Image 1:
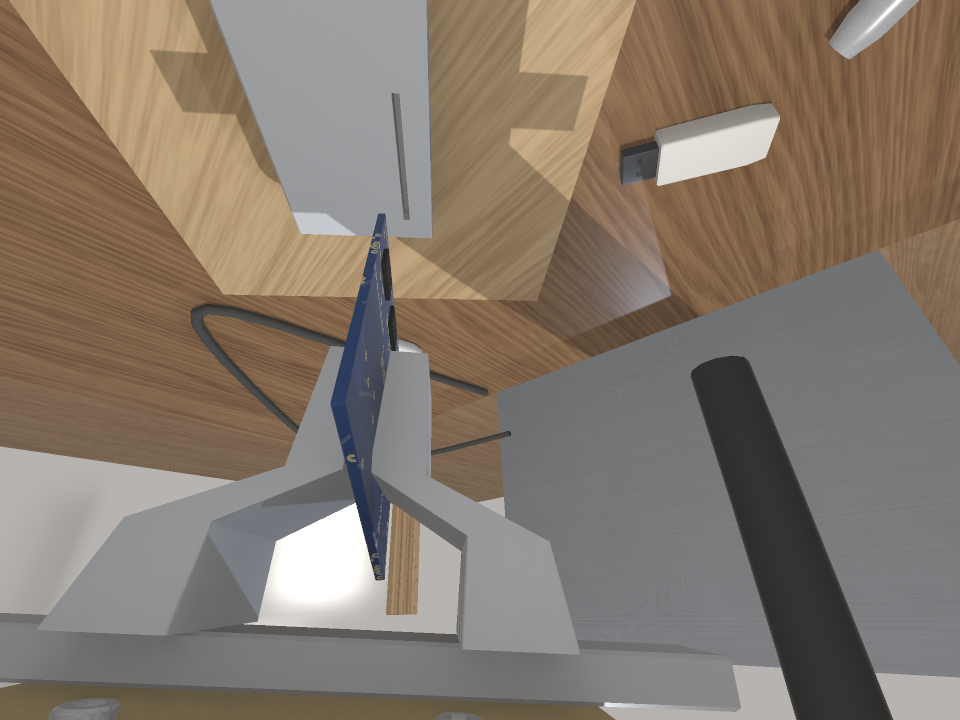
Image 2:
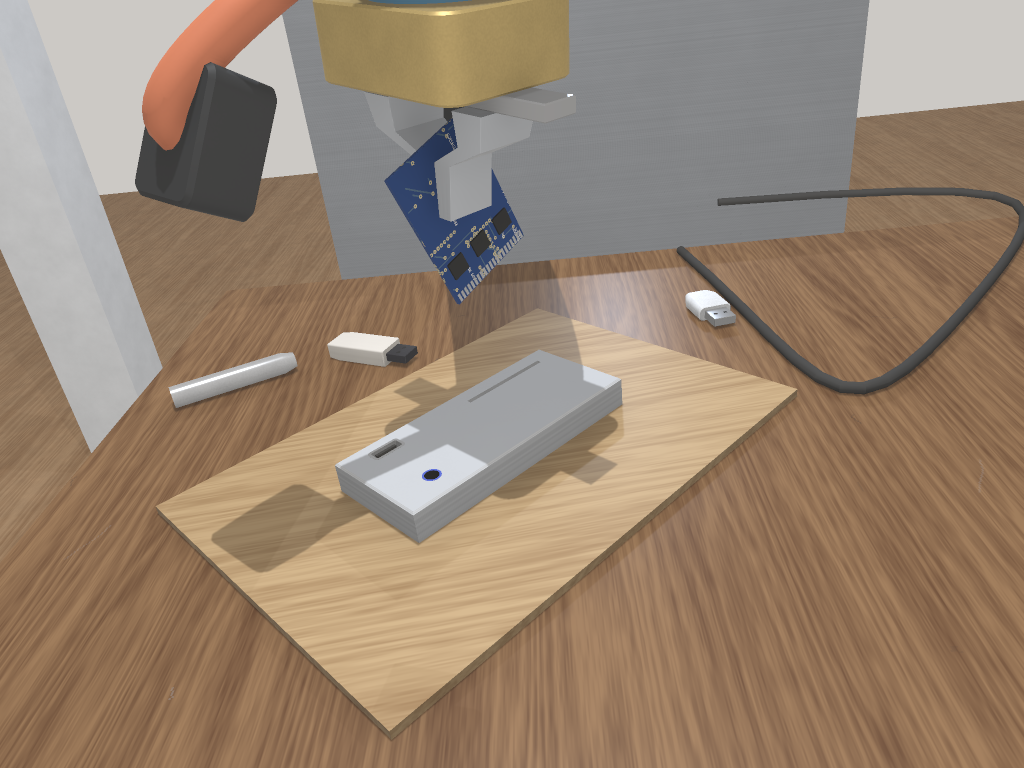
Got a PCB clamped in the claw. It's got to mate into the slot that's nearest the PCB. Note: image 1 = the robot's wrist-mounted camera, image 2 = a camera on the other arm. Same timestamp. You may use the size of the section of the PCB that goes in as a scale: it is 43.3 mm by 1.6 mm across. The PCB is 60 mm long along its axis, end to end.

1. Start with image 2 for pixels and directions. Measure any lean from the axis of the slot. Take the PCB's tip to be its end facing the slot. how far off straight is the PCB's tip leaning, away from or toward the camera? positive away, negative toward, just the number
+13.2°
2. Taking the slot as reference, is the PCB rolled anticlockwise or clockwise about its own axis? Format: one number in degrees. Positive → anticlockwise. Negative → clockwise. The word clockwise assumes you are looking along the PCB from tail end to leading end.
0.6
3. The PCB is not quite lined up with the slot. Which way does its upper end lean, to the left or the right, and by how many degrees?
To the left, 17.8°
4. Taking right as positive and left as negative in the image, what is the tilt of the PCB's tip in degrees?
17.8°
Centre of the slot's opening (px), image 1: [401, 165]
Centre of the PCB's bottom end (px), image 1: [390, 298]
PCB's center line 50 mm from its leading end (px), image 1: [371, 454]
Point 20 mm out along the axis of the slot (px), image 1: [398, 208]
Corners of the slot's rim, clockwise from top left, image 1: [391, 93], [399, 93], [409, 220], [403, 219]
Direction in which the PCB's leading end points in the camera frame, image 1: [-0.11, -0.62, 0.77]
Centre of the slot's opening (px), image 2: [505, 380]
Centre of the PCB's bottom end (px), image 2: [491, 269]
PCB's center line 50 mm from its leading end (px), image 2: [437, 167]
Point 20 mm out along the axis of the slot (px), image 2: [500, 340]
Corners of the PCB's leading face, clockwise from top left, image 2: [521, 235], [523, 236], [460, 304], [457, 303]
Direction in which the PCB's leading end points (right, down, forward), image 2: [0.38, 0.66, 0.65]
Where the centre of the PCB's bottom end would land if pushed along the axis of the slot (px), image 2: [505, 380]
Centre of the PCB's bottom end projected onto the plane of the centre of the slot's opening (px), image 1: [401, 165]
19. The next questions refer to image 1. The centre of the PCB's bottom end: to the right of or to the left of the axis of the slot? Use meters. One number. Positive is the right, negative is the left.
0.0000
